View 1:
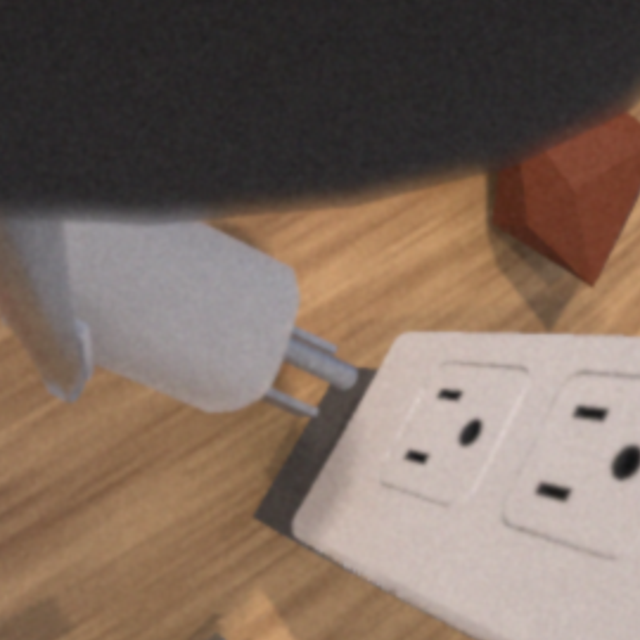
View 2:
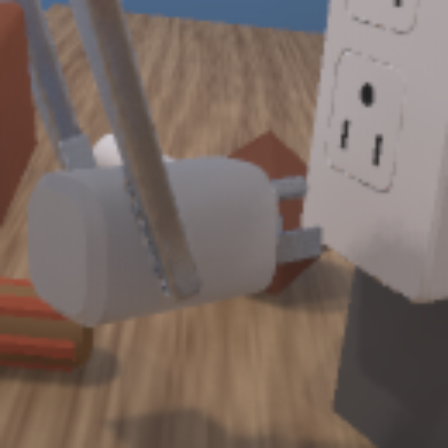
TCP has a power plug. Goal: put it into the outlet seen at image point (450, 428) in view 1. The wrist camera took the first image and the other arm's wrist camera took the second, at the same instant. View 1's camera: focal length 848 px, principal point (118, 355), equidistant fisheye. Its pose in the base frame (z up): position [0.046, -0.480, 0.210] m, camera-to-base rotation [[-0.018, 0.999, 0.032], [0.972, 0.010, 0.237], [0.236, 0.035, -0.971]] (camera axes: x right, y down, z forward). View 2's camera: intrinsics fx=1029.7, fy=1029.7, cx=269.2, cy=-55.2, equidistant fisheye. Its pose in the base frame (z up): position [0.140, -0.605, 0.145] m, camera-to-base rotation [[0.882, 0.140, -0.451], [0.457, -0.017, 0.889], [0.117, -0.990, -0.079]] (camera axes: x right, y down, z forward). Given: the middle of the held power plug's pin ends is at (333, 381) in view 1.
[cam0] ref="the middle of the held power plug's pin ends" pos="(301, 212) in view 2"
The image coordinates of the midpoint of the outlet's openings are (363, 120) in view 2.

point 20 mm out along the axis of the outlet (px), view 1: (368, 367)
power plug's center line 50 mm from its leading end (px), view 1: (91, 269)
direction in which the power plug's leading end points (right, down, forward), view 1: [0.89, 0.38, 0.24]
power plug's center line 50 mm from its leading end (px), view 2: (109, 242)
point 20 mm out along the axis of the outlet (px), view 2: (289, 123)
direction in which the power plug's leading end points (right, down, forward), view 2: [0.75, 0.04, 0.66]
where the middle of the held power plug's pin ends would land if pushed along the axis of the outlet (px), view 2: (352, 207)
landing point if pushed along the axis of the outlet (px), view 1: (386, 419)
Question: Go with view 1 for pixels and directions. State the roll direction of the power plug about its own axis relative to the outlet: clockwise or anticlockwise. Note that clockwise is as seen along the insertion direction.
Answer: anticlockwise
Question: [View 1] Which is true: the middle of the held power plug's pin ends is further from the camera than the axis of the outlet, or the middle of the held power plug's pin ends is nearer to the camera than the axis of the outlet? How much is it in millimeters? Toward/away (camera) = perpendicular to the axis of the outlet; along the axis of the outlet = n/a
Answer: further, 19.9 mm
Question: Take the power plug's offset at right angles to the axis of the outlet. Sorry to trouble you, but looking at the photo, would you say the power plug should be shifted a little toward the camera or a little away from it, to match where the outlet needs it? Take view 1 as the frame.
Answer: toward
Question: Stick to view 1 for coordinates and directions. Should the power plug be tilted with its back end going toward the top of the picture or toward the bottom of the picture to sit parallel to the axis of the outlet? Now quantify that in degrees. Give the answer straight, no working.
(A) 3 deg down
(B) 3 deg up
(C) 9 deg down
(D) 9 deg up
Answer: D
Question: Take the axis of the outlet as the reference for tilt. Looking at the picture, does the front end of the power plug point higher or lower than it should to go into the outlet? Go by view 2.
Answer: higher
